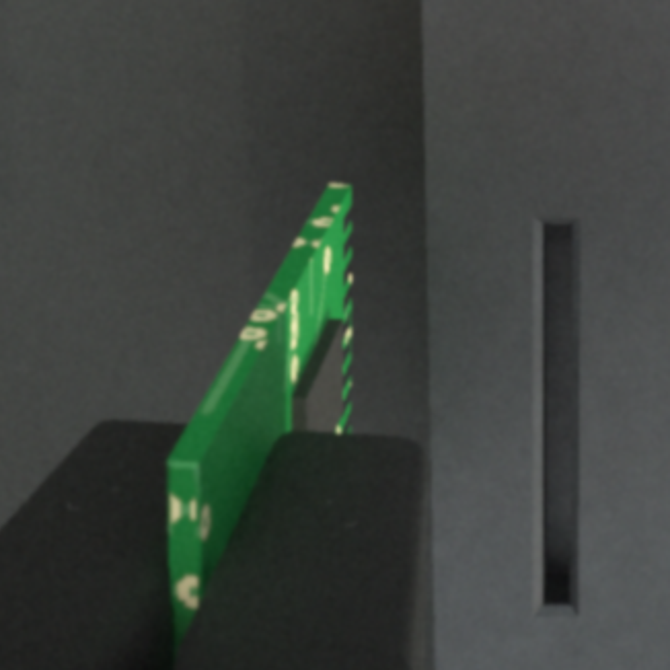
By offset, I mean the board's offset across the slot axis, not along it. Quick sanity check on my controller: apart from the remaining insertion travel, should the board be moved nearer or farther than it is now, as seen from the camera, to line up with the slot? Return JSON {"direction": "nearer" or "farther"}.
{"direction": "farther"}

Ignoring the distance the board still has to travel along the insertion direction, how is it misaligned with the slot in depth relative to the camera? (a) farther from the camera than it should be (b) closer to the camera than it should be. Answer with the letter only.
b

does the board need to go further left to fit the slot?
no

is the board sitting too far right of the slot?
no

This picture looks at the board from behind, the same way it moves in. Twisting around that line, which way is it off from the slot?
Clockwise.

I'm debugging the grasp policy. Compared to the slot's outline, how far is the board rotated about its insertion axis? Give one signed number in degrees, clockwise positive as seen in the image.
2°

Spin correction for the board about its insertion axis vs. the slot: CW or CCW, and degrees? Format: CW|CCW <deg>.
CCW 2
